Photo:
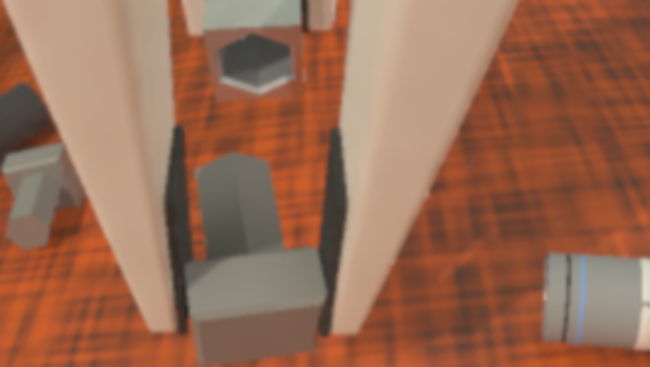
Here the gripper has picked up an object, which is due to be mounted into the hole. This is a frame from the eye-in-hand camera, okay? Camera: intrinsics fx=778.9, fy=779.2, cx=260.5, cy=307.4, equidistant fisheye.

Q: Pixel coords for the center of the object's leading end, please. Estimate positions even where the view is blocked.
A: (232, 176)

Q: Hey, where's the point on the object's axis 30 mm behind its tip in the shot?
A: (257, 327)

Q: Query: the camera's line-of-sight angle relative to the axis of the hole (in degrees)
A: 46°

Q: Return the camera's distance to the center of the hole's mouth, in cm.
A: 14.8 cm

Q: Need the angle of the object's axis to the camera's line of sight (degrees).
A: 55°

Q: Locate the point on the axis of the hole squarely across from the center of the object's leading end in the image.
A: (254, 150)

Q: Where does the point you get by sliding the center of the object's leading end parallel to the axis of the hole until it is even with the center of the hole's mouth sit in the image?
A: (235, 92)

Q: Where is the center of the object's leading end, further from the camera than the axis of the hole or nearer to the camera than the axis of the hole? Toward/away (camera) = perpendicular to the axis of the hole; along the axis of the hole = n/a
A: Further

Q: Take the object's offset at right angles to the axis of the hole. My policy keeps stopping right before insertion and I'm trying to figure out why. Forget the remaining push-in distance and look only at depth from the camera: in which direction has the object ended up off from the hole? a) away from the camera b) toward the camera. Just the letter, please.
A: a

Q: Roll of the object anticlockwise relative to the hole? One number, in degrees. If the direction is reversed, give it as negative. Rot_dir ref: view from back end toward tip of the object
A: -5

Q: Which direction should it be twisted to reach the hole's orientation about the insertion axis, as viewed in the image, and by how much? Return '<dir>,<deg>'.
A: counterclockwise,5

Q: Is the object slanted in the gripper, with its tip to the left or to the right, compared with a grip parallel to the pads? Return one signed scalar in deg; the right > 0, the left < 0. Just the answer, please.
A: -9

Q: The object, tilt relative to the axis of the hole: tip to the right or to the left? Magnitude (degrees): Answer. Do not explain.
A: Left, 10°

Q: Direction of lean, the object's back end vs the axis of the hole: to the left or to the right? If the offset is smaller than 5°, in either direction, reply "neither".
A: Right
